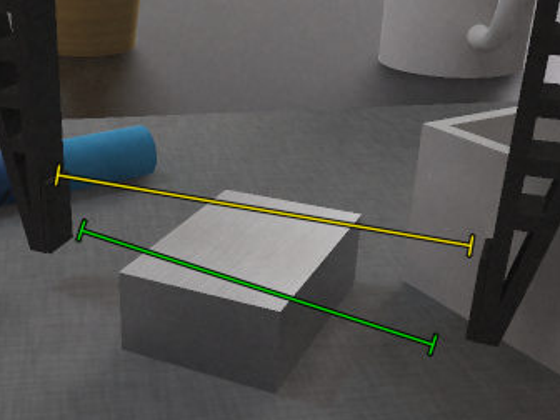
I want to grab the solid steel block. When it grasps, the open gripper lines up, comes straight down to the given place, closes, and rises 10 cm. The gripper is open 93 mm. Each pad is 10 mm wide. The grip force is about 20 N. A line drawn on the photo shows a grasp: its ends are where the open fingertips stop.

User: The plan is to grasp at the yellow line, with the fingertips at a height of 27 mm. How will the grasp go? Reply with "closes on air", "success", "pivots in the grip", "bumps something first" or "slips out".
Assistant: closes on air
